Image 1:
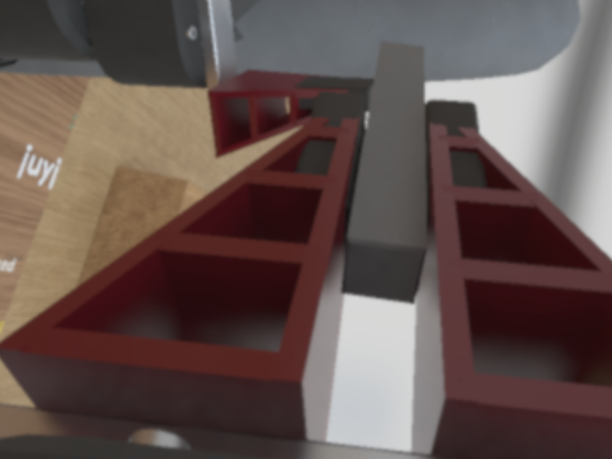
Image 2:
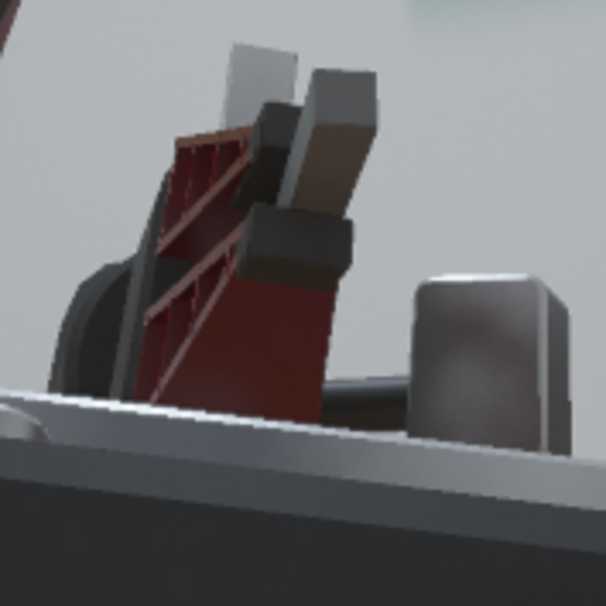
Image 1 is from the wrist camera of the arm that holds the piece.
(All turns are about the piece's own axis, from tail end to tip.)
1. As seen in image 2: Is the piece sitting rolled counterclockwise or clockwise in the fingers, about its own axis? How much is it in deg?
counterclockwise, 4°
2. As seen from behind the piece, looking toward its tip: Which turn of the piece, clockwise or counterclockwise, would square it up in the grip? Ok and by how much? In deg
counterclockwise, 4°
